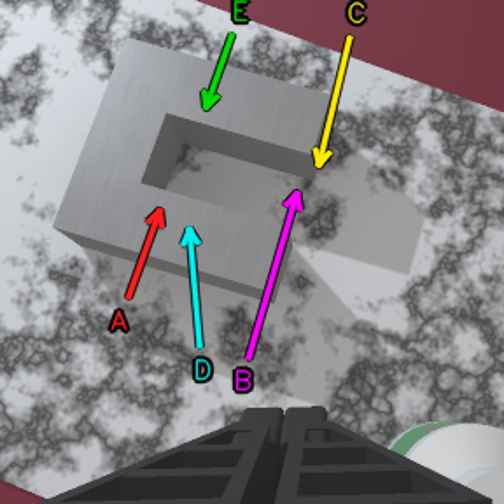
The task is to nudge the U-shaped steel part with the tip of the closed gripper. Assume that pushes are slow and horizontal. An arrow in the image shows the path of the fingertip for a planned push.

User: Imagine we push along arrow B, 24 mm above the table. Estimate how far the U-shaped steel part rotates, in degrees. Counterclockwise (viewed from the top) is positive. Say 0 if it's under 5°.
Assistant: 34
